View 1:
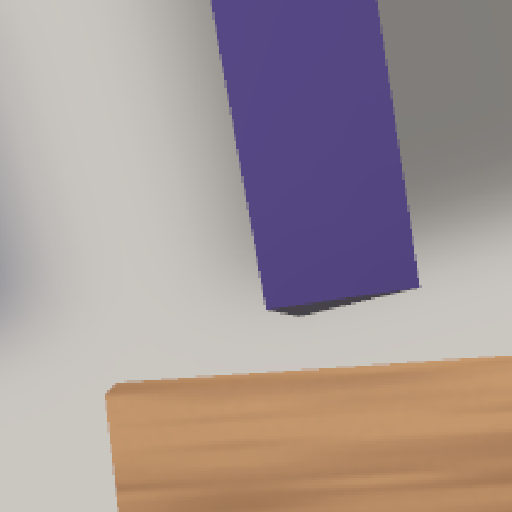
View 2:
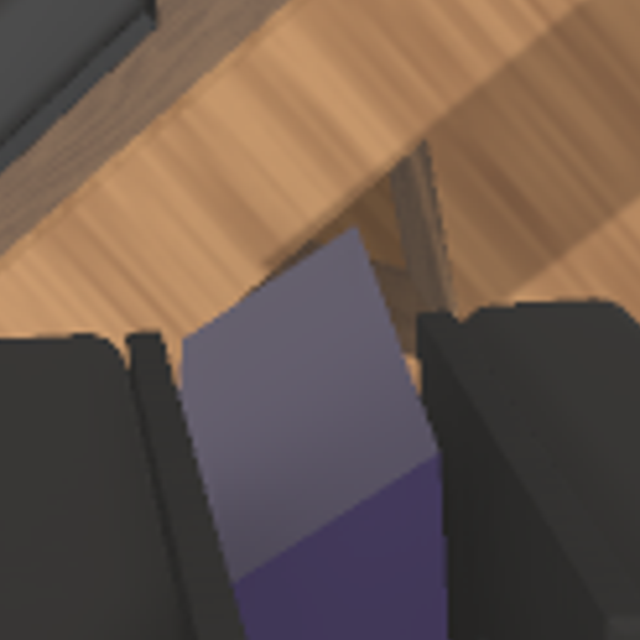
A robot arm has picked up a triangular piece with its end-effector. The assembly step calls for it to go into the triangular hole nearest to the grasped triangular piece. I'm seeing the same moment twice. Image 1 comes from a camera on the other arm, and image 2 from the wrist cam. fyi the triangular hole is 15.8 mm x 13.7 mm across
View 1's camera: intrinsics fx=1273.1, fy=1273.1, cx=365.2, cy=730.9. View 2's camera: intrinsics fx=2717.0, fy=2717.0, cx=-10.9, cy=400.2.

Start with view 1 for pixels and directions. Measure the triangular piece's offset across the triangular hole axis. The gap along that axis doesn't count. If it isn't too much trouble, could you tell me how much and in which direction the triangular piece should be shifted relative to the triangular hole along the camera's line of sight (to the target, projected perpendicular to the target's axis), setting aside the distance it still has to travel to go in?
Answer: 5.6 mm away from the camera
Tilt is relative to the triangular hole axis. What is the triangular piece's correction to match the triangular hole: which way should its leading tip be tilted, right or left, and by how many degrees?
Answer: Left, 6 degrees
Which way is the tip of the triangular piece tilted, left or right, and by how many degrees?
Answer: Right, 6 degrees
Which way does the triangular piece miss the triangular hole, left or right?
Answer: left
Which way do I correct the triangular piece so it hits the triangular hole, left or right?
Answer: right
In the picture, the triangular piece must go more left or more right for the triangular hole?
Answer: More right
